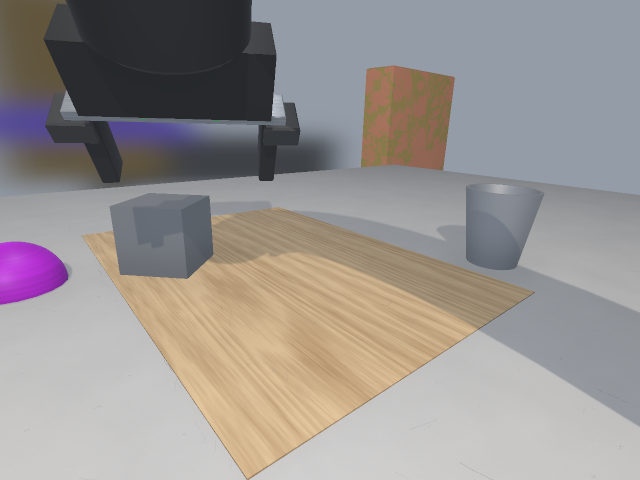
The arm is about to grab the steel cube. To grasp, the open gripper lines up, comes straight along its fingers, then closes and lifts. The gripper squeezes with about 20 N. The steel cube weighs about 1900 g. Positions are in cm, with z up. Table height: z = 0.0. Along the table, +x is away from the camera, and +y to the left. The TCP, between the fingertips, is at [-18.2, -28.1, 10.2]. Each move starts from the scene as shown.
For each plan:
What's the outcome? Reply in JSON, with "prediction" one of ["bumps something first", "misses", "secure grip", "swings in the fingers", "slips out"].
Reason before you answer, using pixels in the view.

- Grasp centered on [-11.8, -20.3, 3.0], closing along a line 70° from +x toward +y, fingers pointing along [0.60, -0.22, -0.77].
Open fingertips: [97, 240] and [170, 252]
Their height above the table: 3.0 cm
Way in: clear.
The fingers overlap it by 0.9 cm from their tips.
They meet a corner or a slope.
That's too steep for friction to hold.
Answer: {"prediction": "slips out"}

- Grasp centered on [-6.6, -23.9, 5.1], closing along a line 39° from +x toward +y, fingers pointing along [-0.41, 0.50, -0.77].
Open fingertips: [178, 201] and [210, 217]
Their height above the table: 5.1 cm
Way in: clear.
The fingers overlap it by 1.9 cm from their tips.
They meet a corner or a slope.
That's too steep for friction to hold.
Answer: {"prediction": "slips out"}
